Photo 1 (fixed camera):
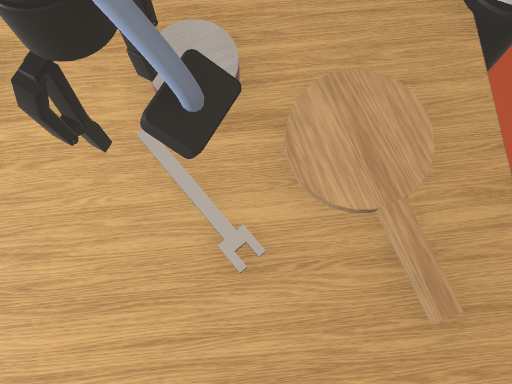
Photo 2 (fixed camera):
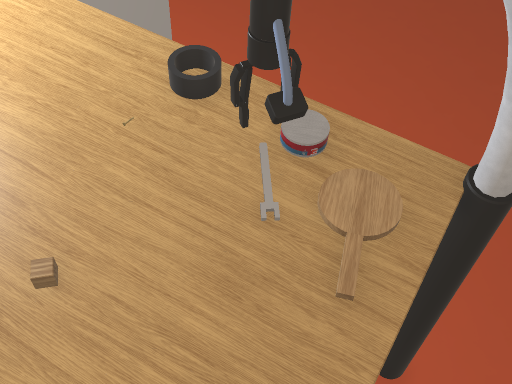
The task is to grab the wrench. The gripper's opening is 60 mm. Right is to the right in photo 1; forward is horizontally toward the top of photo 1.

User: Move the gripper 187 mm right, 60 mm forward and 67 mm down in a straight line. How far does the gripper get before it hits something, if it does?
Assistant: About 184 mm
